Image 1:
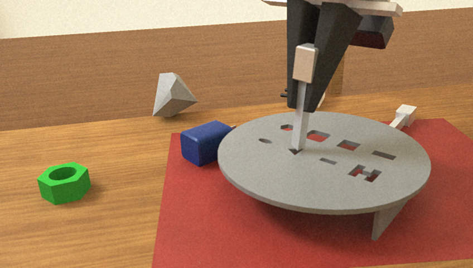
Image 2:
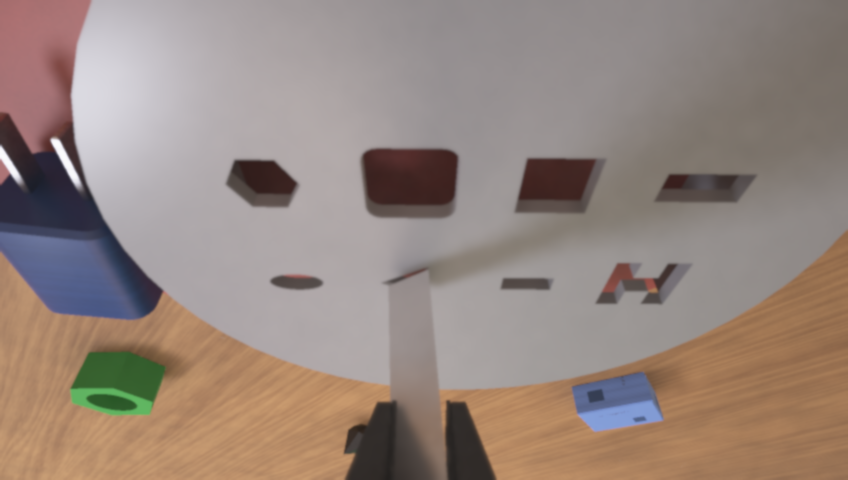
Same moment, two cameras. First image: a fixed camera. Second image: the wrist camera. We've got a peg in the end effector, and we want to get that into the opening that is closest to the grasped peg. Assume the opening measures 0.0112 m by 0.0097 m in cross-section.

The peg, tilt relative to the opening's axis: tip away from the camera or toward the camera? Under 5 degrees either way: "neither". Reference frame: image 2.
neither

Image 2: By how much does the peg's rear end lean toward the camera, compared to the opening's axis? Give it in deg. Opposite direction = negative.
3

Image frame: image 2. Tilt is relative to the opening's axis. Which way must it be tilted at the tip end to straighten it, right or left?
right

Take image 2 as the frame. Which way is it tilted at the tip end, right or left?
left

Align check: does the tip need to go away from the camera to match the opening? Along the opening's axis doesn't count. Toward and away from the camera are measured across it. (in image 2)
yes

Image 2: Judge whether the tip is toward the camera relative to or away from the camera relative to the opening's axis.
toward

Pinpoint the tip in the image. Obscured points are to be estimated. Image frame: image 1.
(298, 147)

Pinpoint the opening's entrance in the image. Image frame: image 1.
(295, 150)

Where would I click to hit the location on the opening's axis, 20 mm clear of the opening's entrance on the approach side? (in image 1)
(296, 126)

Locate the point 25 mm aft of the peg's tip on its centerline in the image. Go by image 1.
(301, 116)

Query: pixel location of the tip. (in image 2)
(415, 284)

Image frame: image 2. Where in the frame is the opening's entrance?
(412, 283)

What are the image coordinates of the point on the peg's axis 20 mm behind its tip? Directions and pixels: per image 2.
(419, 362)

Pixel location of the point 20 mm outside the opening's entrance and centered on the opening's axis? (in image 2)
(410, 360)

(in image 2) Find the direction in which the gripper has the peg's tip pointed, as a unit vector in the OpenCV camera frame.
[-0.06, -0.74, 0.67]

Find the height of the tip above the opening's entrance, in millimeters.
2.2

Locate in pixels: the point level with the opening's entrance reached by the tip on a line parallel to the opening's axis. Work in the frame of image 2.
(415, 277)

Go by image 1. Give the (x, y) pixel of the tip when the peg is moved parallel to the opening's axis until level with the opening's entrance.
(297, 149)
